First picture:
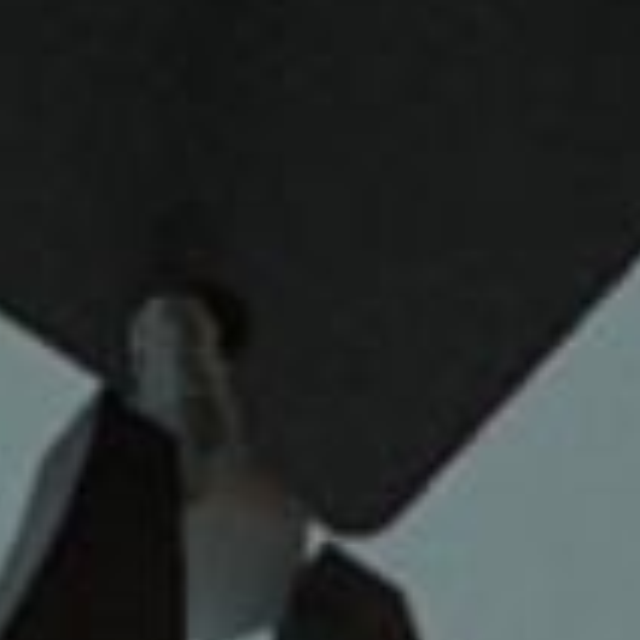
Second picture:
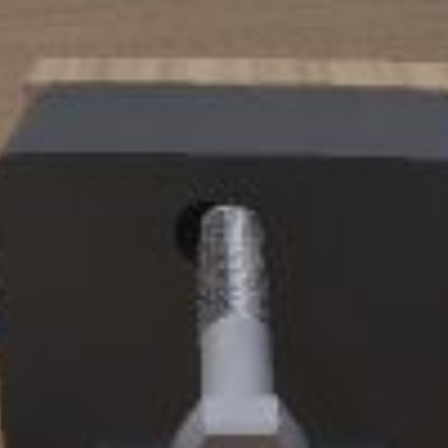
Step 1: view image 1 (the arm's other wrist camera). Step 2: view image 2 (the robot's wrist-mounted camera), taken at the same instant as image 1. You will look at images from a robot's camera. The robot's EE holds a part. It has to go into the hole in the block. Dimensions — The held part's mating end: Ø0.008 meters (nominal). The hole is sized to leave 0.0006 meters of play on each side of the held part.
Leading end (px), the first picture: [172, 330]
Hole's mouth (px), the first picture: [204, 325]
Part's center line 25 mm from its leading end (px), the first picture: [190, 426]
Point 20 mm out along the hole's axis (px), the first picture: [213, 423]
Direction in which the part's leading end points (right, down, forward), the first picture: [-0.07, -0.38, 0.92]
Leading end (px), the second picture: [230, 230]
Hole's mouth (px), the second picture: [208, 233]
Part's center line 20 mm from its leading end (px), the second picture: [233, 308]
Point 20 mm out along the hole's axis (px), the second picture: [201, 292]
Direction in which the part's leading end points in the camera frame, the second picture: [-0.01, -0.56, 0.83]
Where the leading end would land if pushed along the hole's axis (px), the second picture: [231, 224]
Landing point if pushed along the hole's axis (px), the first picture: [172, 319]
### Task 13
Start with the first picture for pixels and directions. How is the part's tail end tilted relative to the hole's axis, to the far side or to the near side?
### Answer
Near side
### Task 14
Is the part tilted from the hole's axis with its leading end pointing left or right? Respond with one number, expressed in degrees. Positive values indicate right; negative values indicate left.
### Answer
-2
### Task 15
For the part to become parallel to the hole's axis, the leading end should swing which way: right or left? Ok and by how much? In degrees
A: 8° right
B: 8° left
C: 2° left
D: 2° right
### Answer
D
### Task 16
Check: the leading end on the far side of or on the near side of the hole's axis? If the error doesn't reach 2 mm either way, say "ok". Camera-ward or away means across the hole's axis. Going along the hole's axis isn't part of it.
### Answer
ok
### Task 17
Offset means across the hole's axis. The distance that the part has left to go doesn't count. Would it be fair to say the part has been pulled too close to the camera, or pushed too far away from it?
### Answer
pulled
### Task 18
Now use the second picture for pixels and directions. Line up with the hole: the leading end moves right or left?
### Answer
Left
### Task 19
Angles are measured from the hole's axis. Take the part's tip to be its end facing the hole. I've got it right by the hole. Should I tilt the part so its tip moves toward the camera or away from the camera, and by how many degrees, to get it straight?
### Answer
Tip away from the camera, 6°
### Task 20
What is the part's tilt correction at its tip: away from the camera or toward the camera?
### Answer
The tip needs 6° away from the camera.
